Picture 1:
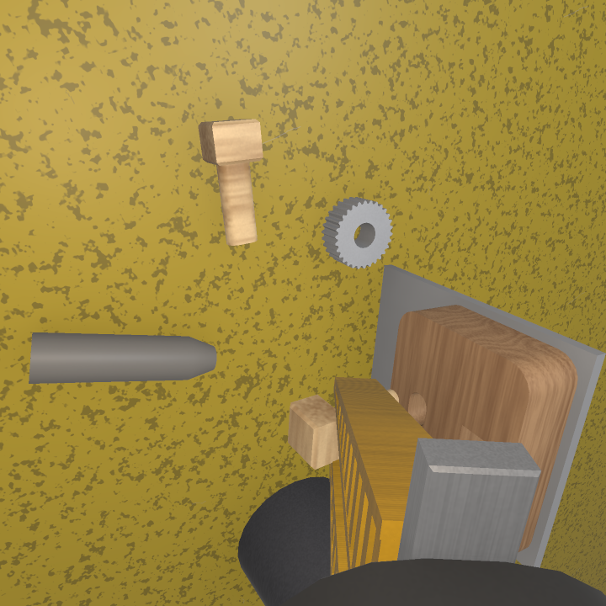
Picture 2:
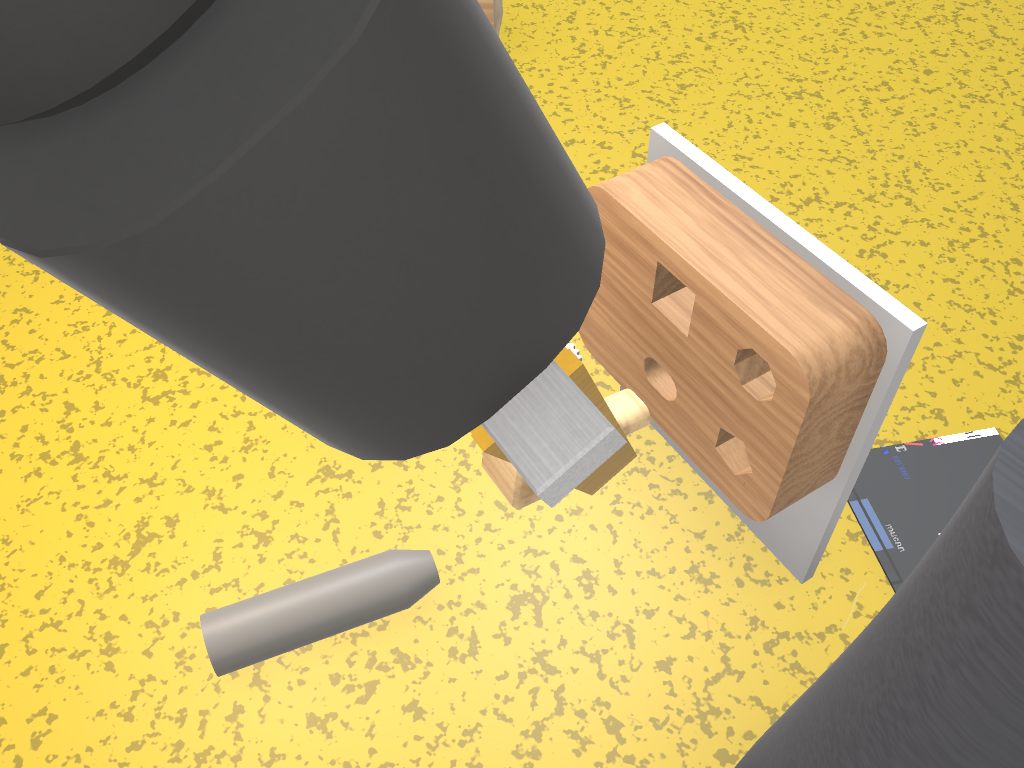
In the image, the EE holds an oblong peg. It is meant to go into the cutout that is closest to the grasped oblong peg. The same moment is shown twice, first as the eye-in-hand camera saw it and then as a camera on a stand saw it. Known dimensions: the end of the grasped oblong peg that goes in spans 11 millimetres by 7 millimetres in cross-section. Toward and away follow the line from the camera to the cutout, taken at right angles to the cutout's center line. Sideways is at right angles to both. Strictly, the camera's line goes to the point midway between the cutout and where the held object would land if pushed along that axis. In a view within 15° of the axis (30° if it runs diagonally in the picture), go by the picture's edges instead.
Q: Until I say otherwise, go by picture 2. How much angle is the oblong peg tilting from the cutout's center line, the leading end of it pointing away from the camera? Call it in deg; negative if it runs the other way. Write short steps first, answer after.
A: If it were straight, the oblong peg would be seen about 64° from end-on
It's seen about 58° from end-on
Its back end leans 64 - 58 = 6° toward the camera, so its leading end points away from the camera
Final answer: 6
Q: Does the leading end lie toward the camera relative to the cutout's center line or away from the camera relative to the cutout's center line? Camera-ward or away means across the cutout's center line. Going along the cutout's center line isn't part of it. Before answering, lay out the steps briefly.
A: Picture 2: leading end at (636, 407), cutout at (659, 379)
Picture 1: leading end at (391, 403), cutout at (416, 409)
Let g be the gap along the axis, d the offset away from picture 2's camera, and s the offset downward in picture 2
s ≈ 3.5 mm
In picture 2 it looks 8.2 mm out along the axis: 0.88 g + 0.48 d = 8.2
In picture 1 it looks -4.4 mm across the axis (down is positive): -0.95 d + 0.3 s = -4.4
Solving: g = 6.2 mm, d = 5.7 mm
Final answer: Away
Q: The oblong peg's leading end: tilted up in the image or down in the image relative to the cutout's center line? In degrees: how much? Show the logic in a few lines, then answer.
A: Leading end at (636, 407)
30 mm back along its center line: (533, 451)
If it were straight, that would be at (533, 461)
The difference has a component of 8.1 px up in the image
At about 4.33 px/mm, that's 8.1 / 4.33 = 1.9 mm
Its back end leans asin(1.9 / 30) = 4° that way, so its leading end points down in the image
Final answer: Down, 4°
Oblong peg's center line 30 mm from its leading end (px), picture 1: (324, 427)
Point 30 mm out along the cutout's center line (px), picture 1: (345, 429)
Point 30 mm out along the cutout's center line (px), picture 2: (556, 432)
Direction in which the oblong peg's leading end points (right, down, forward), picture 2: [0.84, -0.33, 0.43]
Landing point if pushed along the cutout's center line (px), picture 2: (656, 396)
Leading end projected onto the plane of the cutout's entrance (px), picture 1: (404, 400)
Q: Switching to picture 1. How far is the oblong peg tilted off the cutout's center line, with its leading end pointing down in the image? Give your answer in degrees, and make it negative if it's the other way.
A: -4
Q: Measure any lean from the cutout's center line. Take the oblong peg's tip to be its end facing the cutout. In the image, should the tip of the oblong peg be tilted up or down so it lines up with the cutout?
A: down
